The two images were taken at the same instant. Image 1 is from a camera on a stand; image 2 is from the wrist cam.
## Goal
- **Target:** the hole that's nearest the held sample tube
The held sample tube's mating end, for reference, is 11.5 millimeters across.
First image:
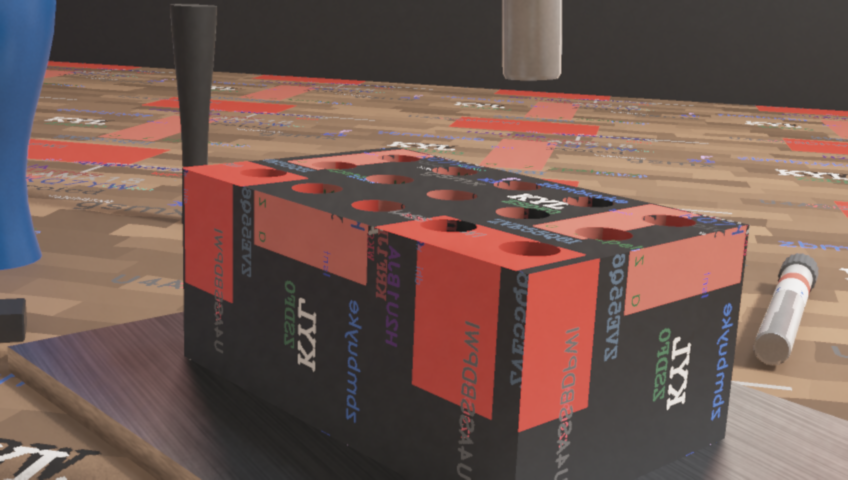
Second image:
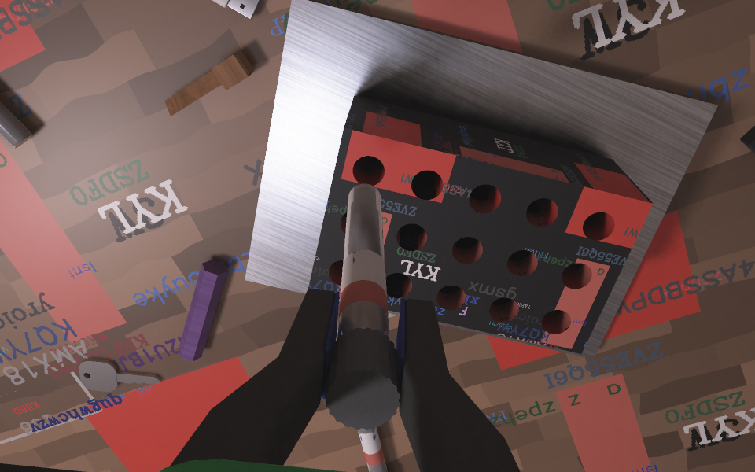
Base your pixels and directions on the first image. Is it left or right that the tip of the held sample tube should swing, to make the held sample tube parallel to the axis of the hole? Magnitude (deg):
4° left

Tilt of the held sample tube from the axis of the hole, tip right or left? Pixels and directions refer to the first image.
right

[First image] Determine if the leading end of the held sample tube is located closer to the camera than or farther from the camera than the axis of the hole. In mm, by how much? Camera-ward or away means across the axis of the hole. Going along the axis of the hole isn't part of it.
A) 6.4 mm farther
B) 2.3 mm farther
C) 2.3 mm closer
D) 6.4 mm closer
C

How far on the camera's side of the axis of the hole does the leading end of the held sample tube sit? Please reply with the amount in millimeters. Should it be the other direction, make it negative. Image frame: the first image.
+2.3

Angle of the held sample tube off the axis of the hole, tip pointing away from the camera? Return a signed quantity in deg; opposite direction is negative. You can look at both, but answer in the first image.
0
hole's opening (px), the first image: (529, 248)
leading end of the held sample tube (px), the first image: (531, 78)
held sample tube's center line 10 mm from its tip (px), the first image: (531, 26)
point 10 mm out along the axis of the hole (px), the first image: (532, 201)
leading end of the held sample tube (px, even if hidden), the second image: (364, 198)
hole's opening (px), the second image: (368, 171)
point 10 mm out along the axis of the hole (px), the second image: (367, 180)
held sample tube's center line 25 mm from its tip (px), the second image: (364, 227)
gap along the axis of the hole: 35.3 mm
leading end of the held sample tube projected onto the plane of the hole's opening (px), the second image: (369, 164)
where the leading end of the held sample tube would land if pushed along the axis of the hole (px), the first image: (520, 250)

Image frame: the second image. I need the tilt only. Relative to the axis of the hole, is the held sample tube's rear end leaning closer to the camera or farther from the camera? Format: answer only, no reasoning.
closer

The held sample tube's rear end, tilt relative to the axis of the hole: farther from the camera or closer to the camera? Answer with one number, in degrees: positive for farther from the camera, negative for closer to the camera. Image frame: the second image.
-2
